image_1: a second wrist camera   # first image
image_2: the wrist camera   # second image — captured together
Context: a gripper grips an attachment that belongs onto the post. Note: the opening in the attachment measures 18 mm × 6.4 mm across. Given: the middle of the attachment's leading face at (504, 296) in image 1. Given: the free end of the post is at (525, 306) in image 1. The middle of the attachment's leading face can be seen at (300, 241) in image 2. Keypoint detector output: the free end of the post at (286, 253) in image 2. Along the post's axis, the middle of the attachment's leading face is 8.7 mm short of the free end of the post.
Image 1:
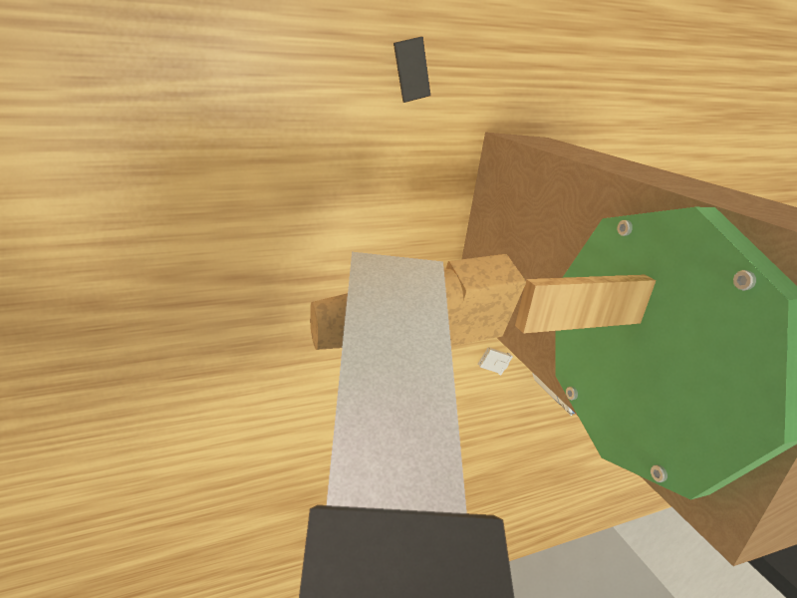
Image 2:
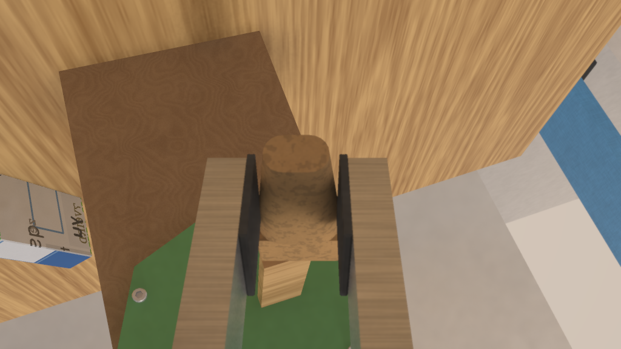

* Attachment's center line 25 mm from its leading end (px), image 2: (298, 211)
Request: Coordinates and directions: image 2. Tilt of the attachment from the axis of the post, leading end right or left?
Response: Right
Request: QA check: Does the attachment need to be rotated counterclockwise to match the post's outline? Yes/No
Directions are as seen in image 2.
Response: Yes
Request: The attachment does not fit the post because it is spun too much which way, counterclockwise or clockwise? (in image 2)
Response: clockwise
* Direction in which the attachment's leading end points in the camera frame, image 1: [0.94, -0.14, 0.32]
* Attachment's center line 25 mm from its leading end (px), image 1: (429, 307)
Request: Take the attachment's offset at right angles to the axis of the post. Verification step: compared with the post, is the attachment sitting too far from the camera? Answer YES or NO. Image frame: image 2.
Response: YES
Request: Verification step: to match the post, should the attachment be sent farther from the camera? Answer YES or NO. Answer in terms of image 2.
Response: NO
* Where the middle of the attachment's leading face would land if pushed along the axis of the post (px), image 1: (528, 295)
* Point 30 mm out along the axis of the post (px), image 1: (439, 311)
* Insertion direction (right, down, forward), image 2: [-0.10, 0.46, 0.88]
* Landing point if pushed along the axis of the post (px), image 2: (298, 250)
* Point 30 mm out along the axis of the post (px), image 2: (292, 217)
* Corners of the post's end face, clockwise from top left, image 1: (526, 279), (535, 285), (523, 333), (514, 325)
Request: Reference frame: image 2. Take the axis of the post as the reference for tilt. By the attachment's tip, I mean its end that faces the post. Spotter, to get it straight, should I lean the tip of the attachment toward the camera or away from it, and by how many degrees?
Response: Toward the camera, 2.9°
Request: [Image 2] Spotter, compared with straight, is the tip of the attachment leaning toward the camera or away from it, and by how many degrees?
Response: Away from the camera, 2.9°
